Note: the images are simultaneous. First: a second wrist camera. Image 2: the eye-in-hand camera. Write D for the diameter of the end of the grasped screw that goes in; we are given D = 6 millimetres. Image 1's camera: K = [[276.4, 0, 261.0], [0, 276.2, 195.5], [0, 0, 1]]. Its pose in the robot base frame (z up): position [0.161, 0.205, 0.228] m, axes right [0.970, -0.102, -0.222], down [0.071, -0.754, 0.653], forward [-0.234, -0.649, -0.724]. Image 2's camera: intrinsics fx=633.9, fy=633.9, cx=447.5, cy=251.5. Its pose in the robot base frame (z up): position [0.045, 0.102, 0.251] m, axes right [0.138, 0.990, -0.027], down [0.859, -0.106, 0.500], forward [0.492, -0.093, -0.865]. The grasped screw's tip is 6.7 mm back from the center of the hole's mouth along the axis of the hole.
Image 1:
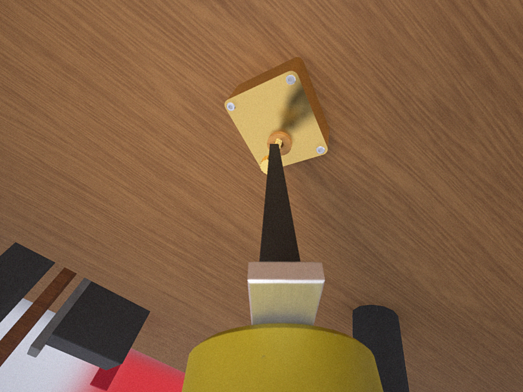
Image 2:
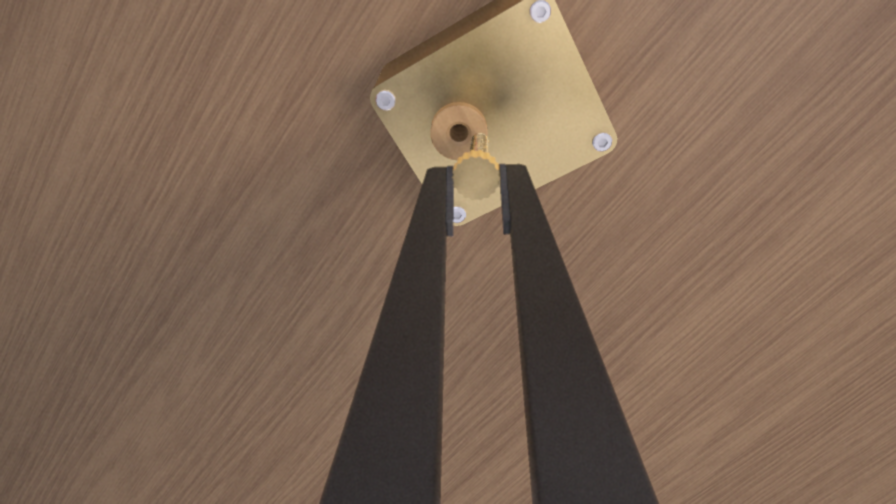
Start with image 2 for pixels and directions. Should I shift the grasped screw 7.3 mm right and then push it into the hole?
No. That move goes the wrong way. Tilt the grasped screw's back end 3 degrees right, pivoting on its tip. Shift the grasped screw 7.3 mm left. Then push it straight in.
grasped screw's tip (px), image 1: [278, 141]
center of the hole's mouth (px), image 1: [279, 145]
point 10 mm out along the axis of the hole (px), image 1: [276, 152]
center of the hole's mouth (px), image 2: [458, 134]
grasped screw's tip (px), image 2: [479, 140]
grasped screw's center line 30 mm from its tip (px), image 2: [476, 175]
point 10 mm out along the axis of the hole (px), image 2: [458, 144]
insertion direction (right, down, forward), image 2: [0.03, -0.50, 0.87]
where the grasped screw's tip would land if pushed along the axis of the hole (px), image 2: [479, 134]
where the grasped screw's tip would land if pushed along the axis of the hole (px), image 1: [279, 137]
